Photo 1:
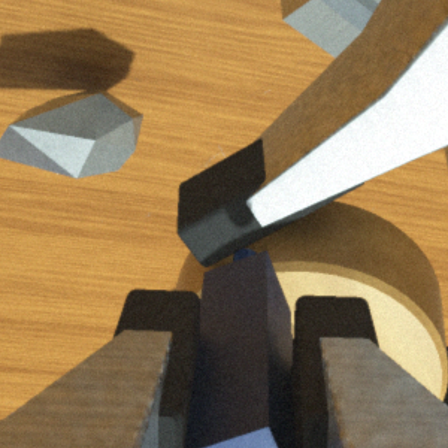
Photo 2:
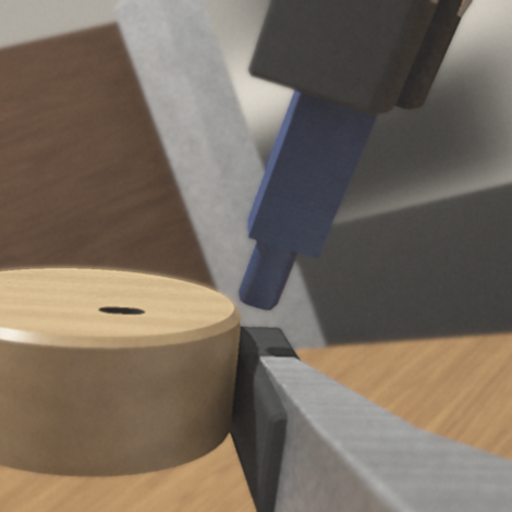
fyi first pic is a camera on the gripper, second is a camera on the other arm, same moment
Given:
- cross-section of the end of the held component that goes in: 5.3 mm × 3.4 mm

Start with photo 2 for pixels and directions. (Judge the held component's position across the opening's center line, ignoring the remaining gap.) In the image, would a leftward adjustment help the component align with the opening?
Yes
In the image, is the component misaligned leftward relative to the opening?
No
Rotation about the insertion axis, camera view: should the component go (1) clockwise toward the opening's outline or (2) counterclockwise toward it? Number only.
2
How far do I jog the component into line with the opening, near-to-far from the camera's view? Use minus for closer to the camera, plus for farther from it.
-6 mm
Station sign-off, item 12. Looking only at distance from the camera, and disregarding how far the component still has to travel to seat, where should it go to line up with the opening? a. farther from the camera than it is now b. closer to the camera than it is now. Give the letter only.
b
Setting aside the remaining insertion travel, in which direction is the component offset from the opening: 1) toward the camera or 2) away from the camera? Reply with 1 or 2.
2
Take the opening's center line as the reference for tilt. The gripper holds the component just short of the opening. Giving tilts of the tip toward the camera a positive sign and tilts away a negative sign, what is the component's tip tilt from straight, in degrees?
-10°
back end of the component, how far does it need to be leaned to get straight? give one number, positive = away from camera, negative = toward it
+10°
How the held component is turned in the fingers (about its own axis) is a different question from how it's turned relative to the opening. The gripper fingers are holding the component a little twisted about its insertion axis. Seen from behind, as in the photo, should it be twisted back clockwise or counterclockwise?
Clockwise
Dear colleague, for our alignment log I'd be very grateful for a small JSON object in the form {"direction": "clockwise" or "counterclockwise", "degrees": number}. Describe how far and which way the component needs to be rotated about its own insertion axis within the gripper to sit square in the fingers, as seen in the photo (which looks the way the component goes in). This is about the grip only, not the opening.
{"direction": "clockwise", "degrees": 23}
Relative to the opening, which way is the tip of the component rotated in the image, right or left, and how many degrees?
Left, 13 degrees
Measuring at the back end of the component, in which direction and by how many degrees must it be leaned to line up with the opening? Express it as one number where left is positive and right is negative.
+13°
